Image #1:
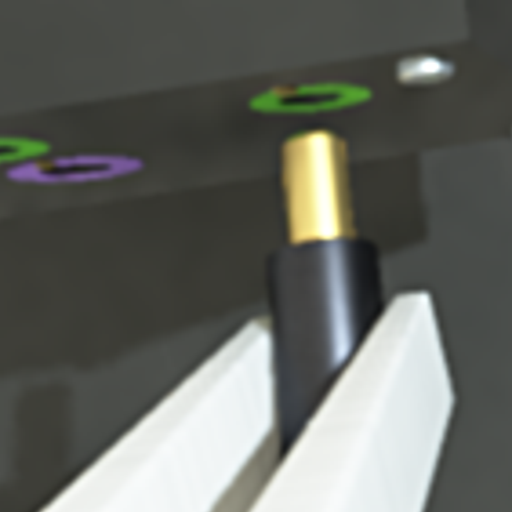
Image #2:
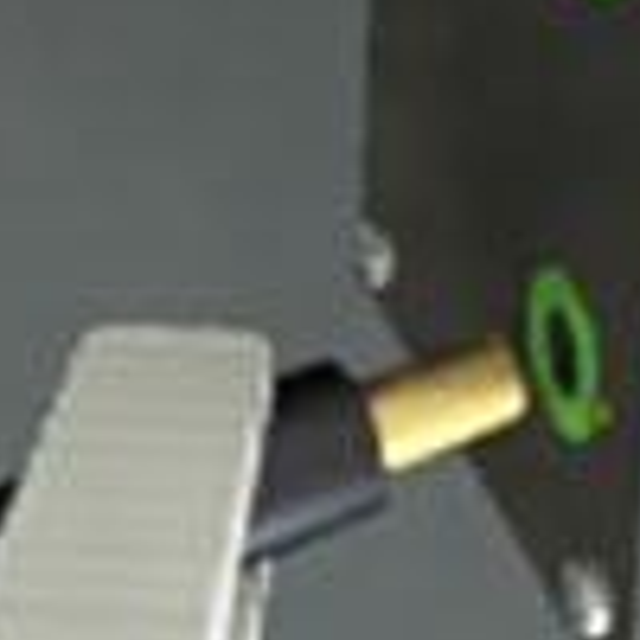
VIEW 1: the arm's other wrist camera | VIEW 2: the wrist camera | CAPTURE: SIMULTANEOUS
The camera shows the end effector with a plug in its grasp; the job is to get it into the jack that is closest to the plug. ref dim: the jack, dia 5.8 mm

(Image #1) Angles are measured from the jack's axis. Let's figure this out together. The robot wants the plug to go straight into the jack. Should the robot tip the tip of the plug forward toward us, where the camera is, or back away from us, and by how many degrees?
Forward toward us, 11 degrees.
